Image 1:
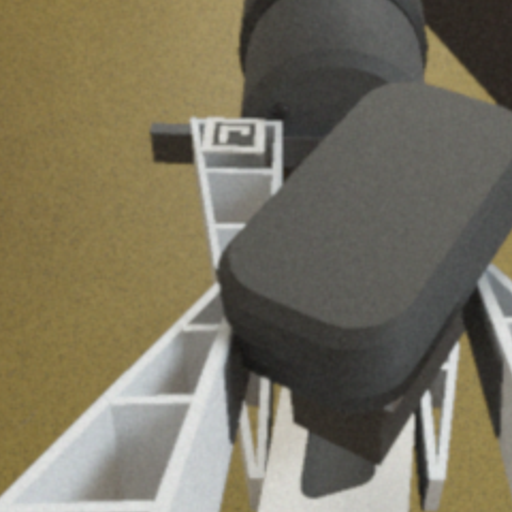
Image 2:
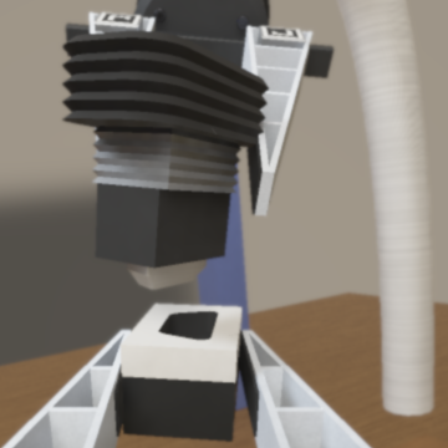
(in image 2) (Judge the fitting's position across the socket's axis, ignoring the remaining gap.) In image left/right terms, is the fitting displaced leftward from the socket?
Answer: Yes
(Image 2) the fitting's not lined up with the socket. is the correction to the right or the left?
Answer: to the right
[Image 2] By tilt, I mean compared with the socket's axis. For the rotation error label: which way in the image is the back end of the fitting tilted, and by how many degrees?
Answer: Right, 4°
